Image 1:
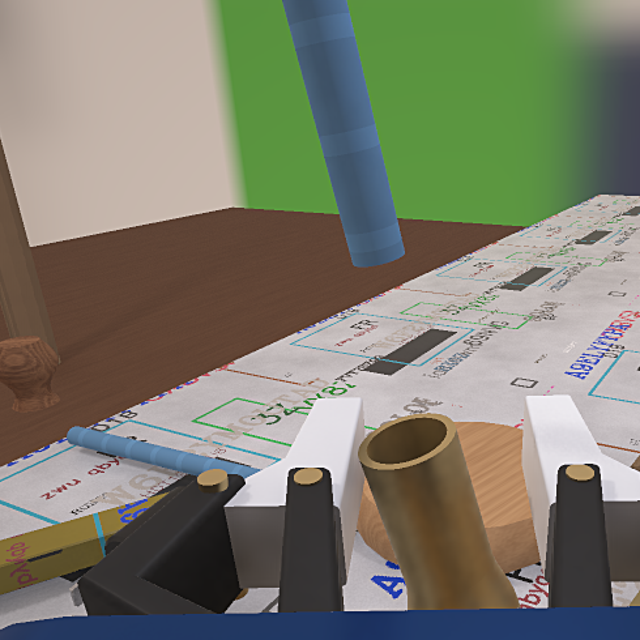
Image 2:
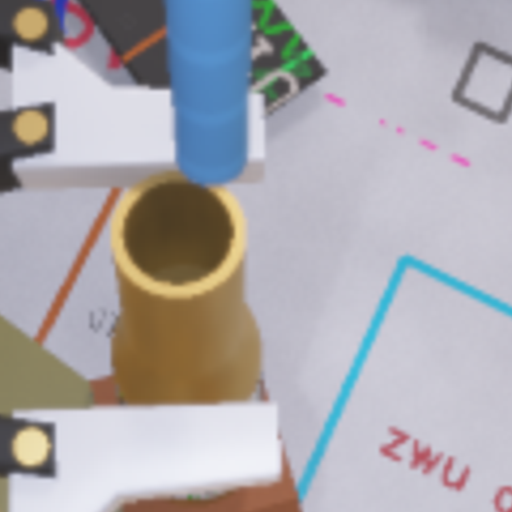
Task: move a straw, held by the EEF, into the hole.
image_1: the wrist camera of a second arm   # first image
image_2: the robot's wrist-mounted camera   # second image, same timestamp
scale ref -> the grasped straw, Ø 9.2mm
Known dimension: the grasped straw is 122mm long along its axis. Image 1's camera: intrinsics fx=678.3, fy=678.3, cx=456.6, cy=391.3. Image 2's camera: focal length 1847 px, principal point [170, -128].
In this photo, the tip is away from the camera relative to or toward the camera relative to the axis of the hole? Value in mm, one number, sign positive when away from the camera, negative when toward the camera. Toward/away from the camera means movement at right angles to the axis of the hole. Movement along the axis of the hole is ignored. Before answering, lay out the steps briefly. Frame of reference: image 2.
Image 2: tip at [211, 151], hole at [178, 232]
Image 1: tip at [378, 258], hole at [406, 439]
Let g be the gap along the axis, d the offset away from image 2's camera, and s the offset to the right in image 2
s ≈ 4.9 mm
In image 2 it looks 9.5 mm out along the axis: 0.41 g + 0.91 d - 0.02 s = 9.5
In image 1 it looks 31.2 mm out along the axis: 0.88 g + 0.09 d + 0.47 s = 31.2
Solving: g = 33.3 mm, d = -4.5 mm
Final answer: -4.5

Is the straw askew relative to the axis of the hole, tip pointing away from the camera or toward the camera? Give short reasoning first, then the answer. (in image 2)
If it were straight, the straw would be seen about 26° from end-on
It's seen about 23° from end-on
Its rear end leans 26 - 23 = 3° toward the camera, so its tip points away from the camera
Final answer: Away
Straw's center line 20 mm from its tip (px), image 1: [348, 136]
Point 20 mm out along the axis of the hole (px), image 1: [375, 344]
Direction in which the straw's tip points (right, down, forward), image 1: [0.19, 0.88, 0.44]
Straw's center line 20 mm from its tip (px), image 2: [210, 81]
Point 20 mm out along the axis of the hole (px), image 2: [173, 168]
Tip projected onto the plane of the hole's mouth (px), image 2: [215, 260]
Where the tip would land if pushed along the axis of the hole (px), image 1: [429, 421]
